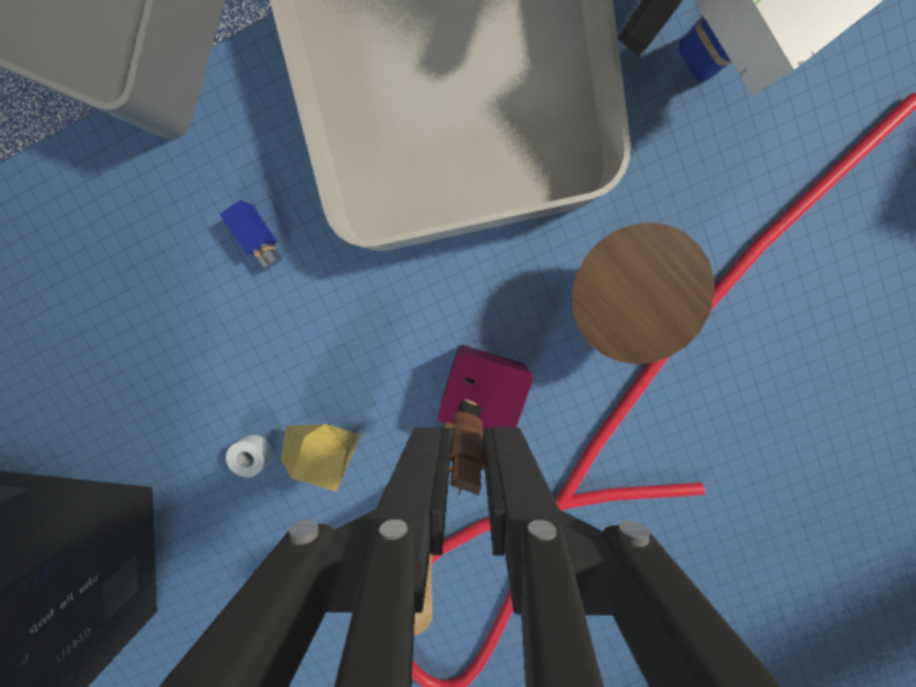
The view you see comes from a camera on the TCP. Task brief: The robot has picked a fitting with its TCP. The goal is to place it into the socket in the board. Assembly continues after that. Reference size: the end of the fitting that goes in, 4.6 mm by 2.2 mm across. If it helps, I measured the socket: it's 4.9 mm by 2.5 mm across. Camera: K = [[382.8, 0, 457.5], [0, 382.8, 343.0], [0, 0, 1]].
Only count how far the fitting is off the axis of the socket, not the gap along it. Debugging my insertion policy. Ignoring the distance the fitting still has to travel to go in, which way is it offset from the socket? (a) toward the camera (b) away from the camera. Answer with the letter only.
b
